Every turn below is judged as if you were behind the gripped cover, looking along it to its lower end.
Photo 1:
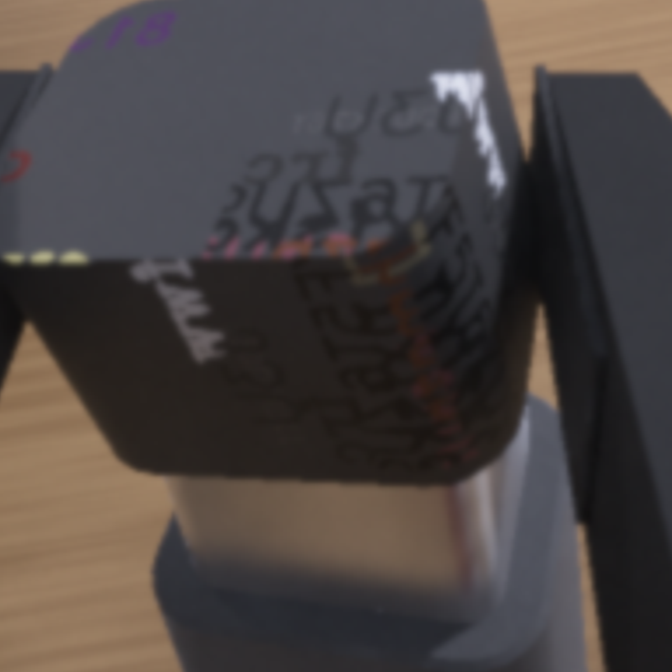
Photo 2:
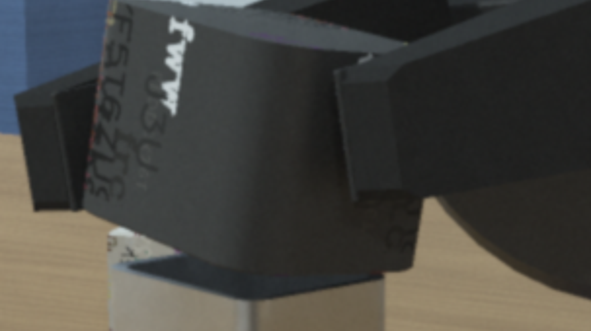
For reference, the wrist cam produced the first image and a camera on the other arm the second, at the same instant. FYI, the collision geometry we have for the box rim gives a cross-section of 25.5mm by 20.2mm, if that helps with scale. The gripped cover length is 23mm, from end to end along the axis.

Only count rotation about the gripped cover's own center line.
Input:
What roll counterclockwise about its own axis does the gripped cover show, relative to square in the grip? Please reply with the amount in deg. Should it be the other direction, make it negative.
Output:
-12

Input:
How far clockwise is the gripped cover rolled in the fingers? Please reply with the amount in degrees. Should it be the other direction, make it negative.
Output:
12
